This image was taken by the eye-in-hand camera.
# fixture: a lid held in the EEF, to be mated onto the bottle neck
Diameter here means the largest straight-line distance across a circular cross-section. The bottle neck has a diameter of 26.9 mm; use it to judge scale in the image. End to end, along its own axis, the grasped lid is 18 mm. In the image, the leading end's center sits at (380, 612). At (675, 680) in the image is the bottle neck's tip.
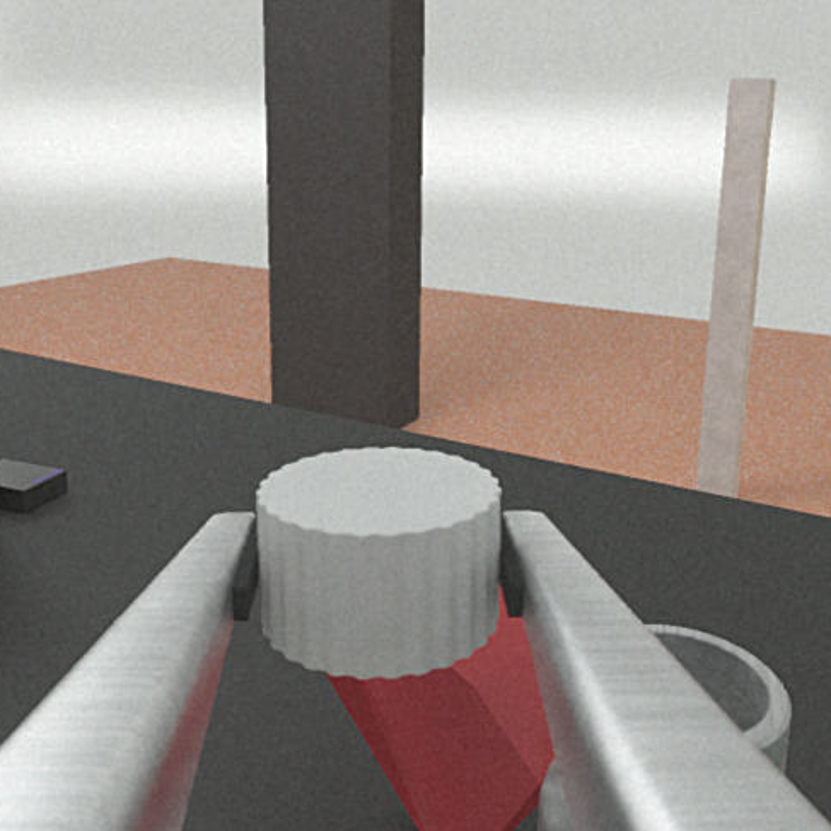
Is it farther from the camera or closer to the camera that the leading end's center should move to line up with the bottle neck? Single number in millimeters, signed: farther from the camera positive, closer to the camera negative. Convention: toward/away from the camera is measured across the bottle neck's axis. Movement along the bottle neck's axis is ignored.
-7
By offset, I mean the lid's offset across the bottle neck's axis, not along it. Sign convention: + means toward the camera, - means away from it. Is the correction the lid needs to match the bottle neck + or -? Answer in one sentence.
The correction is +.
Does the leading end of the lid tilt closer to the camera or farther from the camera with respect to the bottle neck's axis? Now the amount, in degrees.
Closer, 1.9 degrees
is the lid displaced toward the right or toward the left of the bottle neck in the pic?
toward the left
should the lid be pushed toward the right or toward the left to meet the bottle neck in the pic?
toward the right
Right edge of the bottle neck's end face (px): (783, 689)
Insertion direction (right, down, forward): [-0.01, 0.98, 0.21]
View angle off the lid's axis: 61.9 degrees
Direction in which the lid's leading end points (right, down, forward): [0.00, 0.98, 0.18]
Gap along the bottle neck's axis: 2 mm
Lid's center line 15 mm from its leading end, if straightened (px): (381, 509)
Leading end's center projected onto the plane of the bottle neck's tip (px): (380, 624)
